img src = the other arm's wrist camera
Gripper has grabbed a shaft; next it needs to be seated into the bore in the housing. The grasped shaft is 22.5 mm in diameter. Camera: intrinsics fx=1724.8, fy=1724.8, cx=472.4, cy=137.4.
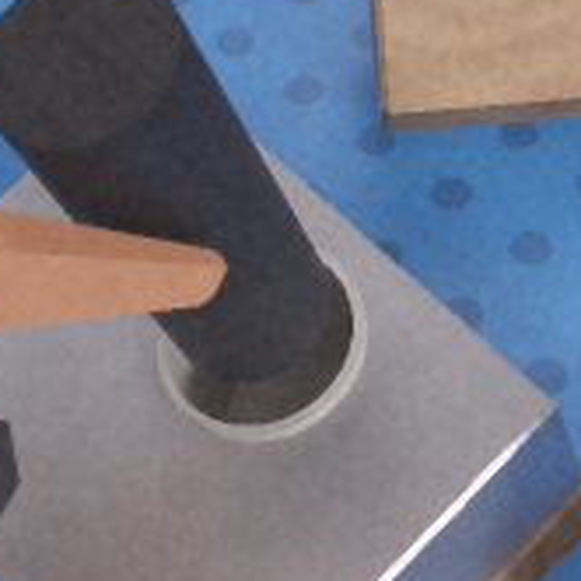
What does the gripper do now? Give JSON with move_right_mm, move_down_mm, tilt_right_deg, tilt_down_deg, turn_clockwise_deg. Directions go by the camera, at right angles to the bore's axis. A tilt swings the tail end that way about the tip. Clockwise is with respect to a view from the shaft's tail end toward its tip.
{"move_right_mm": -1.3, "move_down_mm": 0.6, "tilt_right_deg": 0, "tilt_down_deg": 0, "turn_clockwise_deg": 0}
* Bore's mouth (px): (259, 333)
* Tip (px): (252, 305)
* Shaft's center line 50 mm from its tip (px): (126, 124)
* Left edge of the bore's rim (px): (166, 340)
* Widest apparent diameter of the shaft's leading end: 167 px
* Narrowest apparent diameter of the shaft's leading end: 143 px
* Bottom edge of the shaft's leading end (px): (246, 383)
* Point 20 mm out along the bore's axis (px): (217, 274)
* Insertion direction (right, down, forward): [0.17, 0.48, 0.86]
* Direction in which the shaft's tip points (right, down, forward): [0.17, 0.48, 0.86]
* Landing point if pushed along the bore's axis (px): (268, 329)
